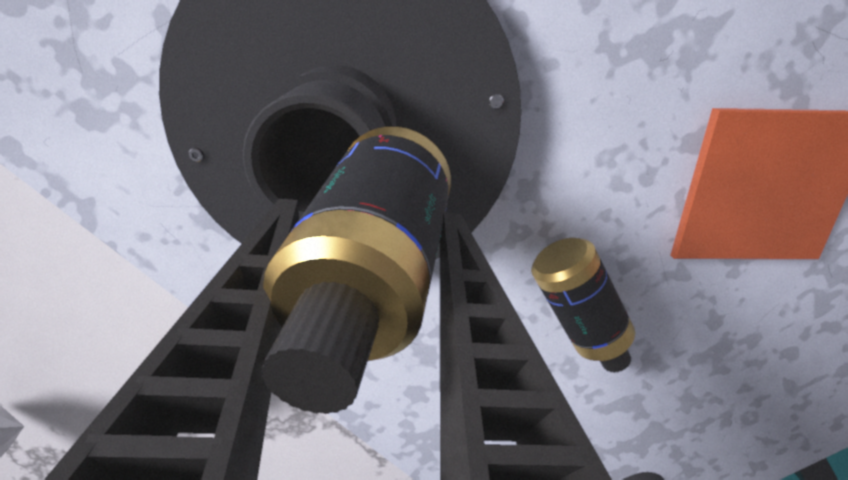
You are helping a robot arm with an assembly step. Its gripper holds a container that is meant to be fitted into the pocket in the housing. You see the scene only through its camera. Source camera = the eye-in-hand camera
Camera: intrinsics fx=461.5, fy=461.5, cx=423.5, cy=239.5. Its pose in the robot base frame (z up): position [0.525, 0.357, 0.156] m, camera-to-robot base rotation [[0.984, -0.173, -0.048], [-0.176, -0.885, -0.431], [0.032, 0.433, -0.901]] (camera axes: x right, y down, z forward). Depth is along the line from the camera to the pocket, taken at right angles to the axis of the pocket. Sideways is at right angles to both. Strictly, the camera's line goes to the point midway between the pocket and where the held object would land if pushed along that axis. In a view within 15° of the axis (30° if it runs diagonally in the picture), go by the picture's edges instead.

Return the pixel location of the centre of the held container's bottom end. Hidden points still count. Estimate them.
(398, 175)
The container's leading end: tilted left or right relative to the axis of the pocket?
right
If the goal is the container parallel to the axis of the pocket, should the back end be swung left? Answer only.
no
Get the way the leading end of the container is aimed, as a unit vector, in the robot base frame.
[0.20, 0.11, -0.97]
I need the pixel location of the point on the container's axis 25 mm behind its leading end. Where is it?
(371, 237)
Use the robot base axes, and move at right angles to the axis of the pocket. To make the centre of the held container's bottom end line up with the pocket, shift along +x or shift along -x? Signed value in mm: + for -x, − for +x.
+19
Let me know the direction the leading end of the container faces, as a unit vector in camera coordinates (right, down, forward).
[0.14, -0.55, 0.82]
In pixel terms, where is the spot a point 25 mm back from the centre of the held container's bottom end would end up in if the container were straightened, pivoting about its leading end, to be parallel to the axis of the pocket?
(395, 220)
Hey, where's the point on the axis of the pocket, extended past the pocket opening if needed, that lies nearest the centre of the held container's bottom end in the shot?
(310, 170)
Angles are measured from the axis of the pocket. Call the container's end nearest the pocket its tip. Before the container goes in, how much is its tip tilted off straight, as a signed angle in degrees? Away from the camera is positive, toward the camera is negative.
-12°
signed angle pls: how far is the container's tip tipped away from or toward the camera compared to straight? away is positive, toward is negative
-12°
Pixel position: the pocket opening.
(313, 165)
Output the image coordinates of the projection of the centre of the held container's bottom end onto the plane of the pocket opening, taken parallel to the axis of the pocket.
(398, 170)
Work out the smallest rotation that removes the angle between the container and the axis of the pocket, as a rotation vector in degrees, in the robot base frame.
[-7, 11, 0]
